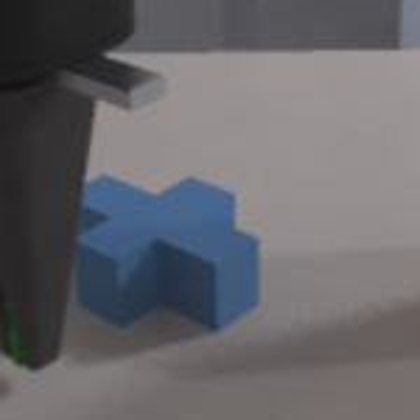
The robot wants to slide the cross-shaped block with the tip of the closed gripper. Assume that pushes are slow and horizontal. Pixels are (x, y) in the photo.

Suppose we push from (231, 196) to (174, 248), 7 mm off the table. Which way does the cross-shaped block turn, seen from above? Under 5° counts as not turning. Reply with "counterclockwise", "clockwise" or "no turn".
no turn
